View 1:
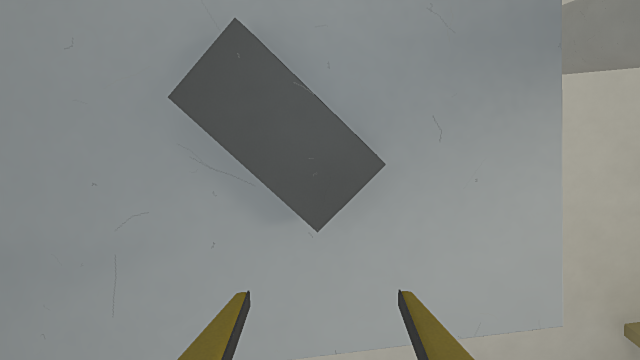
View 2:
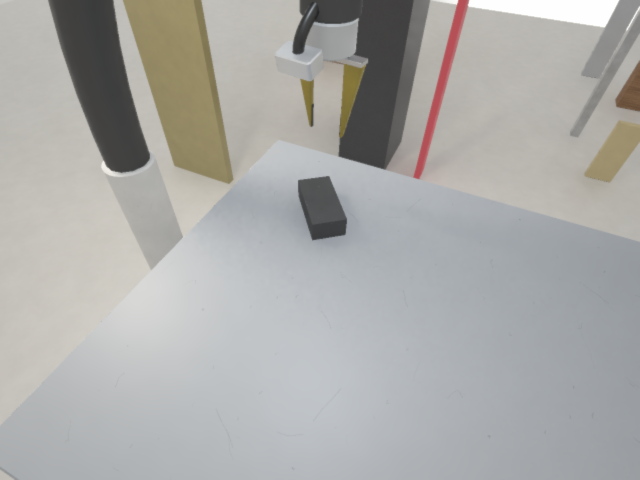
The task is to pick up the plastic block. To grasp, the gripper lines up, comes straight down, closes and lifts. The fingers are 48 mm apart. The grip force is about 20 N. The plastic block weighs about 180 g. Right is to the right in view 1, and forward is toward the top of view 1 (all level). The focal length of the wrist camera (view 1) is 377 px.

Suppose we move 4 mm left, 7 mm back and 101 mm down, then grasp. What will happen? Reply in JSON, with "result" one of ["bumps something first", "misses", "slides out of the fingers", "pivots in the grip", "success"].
{"result": "slides out of the fingers"}

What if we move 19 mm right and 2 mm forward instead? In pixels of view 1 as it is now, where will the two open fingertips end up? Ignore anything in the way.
(309, 293) and (458, 292)
